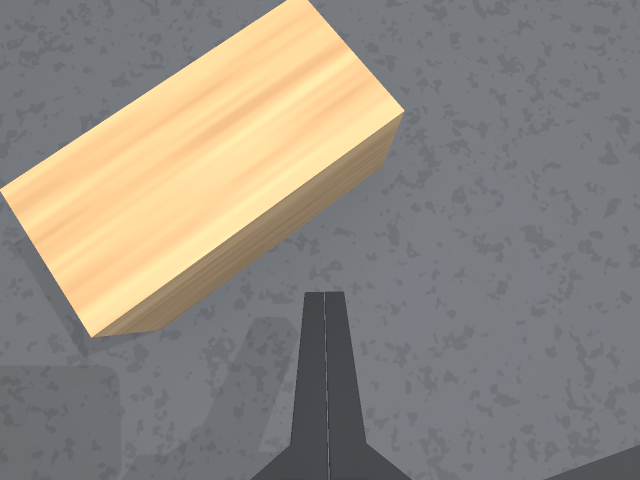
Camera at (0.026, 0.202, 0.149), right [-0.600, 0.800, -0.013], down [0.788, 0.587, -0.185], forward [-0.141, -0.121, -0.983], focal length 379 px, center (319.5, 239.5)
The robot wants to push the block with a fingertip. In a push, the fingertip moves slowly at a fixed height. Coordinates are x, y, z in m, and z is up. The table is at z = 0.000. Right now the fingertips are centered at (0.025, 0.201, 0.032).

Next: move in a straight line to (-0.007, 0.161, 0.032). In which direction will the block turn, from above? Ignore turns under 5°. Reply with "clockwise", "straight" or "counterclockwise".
counterclockwise

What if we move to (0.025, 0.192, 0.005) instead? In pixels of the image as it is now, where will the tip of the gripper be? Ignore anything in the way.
(305, 292)

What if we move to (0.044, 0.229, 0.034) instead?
(362, 418)

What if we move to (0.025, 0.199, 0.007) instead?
(320, 303)
